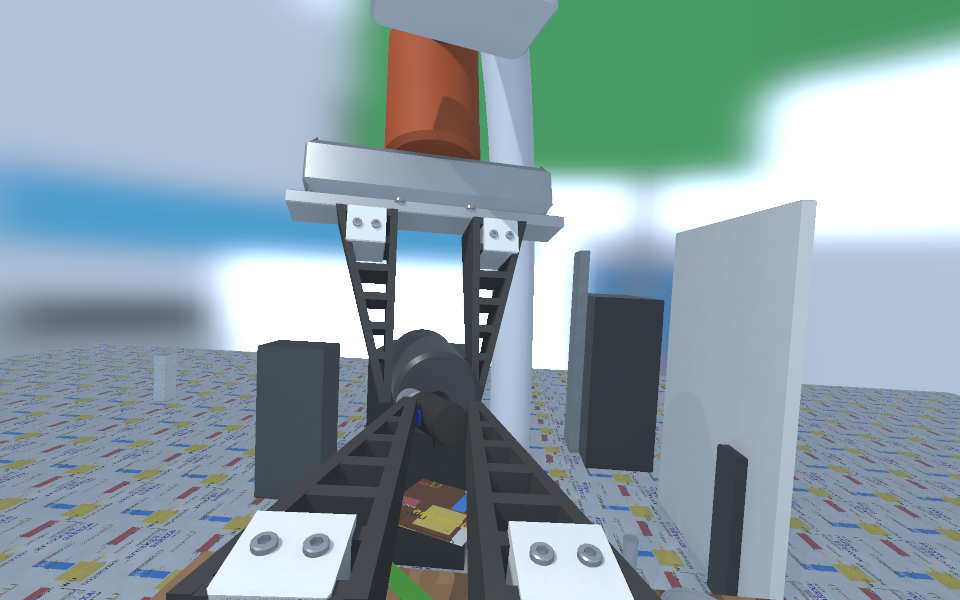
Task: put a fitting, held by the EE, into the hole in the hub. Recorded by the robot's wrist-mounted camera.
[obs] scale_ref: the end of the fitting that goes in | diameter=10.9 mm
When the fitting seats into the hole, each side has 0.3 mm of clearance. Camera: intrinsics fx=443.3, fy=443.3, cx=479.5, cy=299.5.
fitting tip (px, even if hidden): [407, 400]
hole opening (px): [437, 404]
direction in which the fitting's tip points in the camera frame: [-0.45, 0.04, 0.89]
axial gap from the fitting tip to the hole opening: 1.2 mm
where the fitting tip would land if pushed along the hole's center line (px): [407, 399]
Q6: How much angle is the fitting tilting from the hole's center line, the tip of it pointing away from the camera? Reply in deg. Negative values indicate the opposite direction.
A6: +3
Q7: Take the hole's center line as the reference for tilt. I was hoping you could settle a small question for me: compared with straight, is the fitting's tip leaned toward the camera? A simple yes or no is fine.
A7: No
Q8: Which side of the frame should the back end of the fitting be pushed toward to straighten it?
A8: Left
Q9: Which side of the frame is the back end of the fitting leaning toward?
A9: Right
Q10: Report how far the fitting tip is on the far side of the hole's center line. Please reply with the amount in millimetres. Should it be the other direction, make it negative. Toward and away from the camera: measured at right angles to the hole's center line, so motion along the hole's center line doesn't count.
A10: -6.7
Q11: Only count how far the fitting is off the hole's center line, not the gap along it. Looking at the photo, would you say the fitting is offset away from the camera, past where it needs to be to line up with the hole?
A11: No
